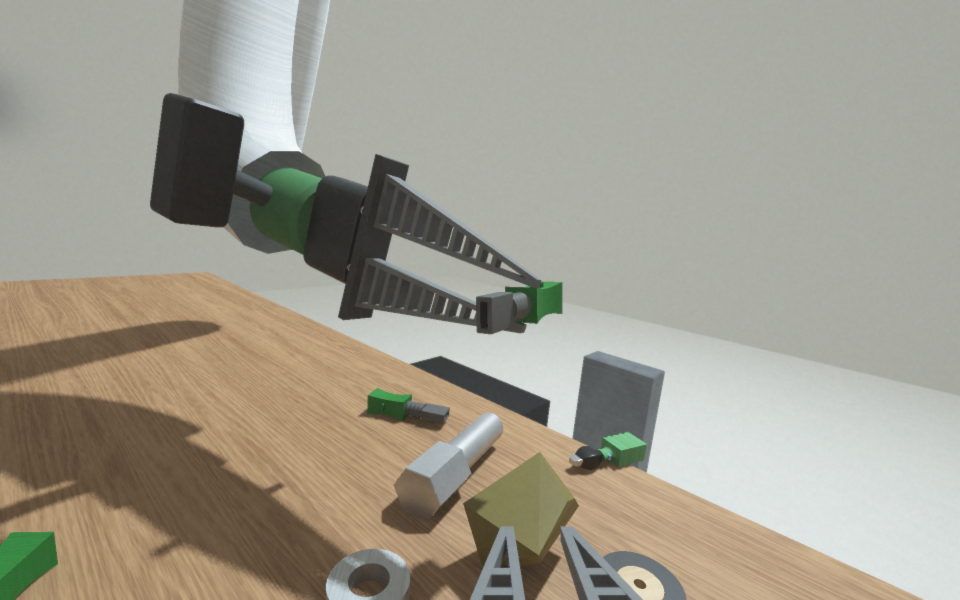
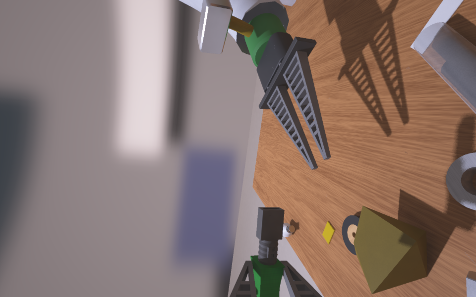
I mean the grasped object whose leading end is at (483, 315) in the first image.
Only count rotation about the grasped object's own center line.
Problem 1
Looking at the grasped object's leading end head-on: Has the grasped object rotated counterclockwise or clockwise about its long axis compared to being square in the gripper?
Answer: Counterclockwise
